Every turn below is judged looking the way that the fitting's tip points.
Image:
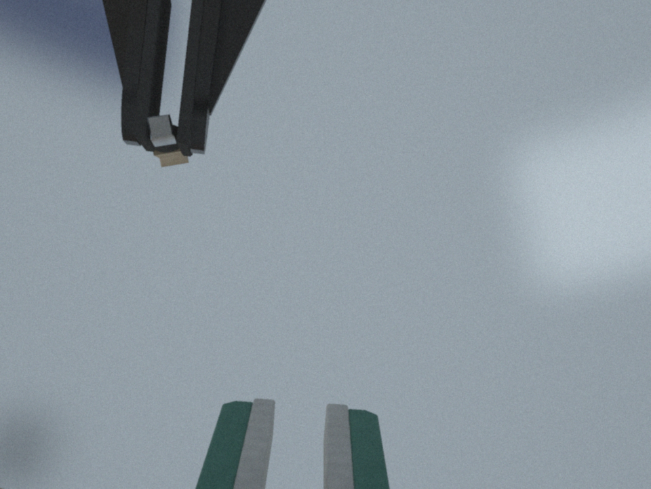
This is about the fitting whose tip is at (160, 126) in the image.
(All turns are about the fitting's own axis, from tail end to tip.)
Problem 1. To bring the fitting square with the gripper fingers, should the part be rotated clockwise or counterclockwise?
counterclockwise
